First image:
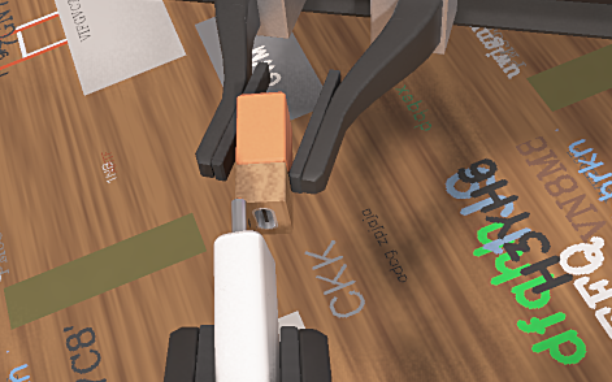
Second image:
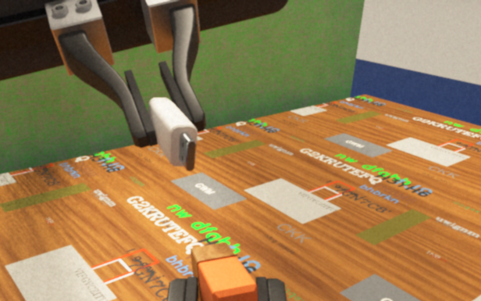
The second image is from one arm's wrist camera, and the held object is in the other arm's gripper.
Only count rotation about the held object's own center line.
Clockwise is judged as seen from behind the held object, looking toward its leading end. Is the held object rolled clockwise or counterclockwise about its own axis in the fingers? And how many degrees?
16° counterclockwise

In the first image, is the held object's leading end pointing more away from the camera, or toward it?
away

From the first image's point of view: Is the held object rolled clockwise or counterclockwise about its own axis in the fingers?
counterclockwise

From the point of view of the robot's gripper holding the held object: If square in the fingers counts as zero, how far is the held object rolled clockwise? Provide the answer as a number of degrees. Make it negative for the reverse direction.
-16
